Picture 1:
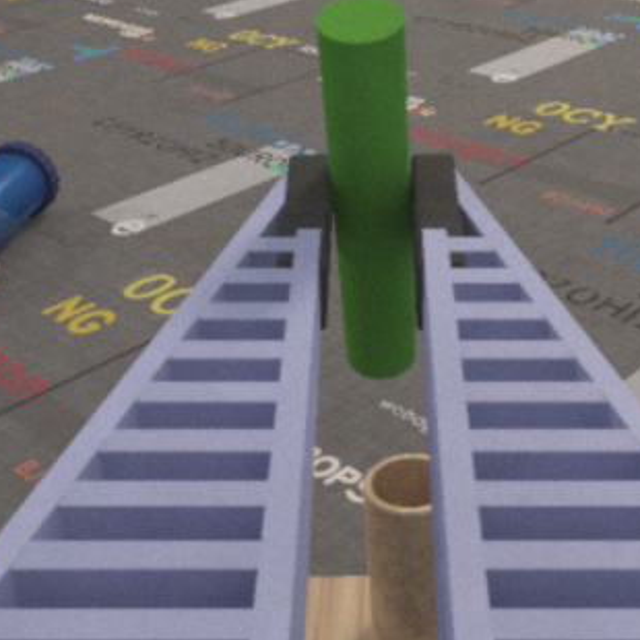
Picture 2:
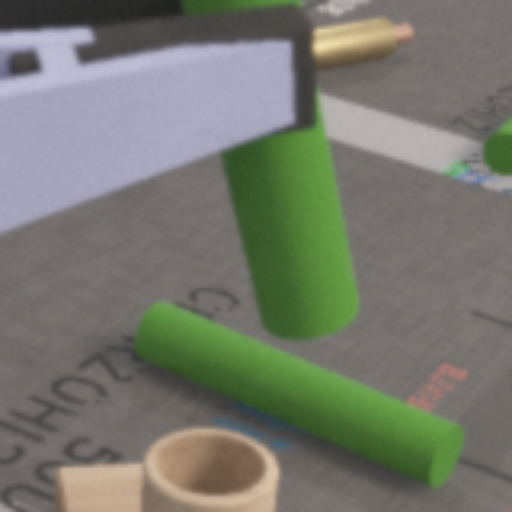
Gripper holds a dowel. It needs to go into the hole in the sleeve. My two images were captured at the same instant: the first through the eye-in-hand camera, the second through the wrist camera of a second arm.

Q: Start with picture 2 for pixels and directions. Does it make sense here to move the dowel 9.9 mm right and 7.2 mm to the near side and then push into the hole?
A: No. That move goes the wrong way. Tilt the dowel's tail end 16 deg right and 6 deg to the far side, pivoting on its leading end. Shift the dowel 9.9 mm left and 7.2 mm to the near side. Then guide it straight in.
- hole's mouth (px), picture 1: (411, 482)
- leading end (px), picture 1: (381, 352)
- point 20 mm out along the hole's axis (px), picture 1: (405, 378)
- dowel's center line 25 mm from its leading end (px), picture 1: (374, 243)
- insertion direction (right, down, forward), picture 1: [0.06, 0.91, 0.40]
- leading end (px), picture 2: (309, 311)
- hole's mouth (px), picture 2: (211, 463)
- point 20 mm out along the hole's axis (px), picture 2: (222, 317)
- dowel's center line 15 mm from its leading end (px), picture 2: (285, 199)
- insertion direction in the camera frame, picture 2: [-0.12, 0.82, 0.56]
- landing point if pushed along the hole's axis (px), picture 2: (295, 439)
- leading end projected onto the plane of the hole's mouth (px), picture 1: (386, 441)
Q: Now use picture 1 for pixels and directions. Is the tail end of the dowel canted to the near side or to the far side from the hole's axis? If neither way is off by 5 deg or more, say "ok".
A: near side
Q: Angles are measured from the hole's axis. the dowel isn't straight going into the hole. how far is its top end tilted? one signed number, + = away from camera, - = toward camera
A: -17°
